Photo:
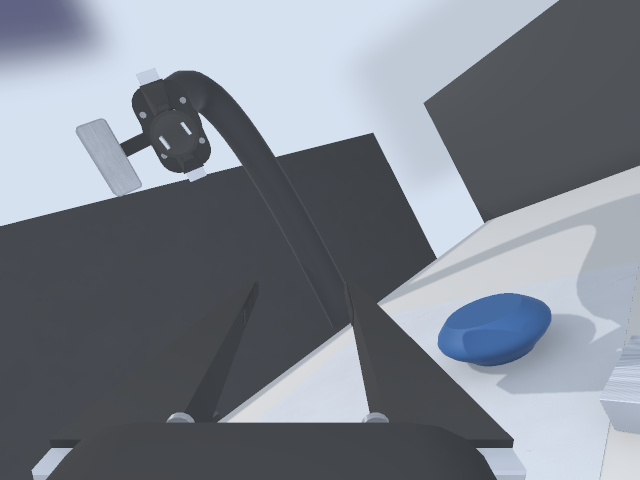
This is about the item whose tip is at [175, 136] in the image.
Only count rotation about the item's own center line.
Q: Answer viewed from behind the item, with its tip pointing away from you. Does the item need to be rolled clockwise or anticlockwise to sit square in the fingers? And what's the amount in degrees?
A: anticlockwise, 12°
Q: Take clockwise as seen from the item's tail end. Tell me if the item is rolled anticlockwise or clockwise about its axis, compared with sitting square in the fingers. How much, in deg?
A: clockwise, 12°
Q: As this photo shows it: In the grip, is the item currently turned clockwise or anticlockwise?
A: anticlockwise
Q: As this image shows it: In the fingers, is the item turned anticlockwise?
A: yes
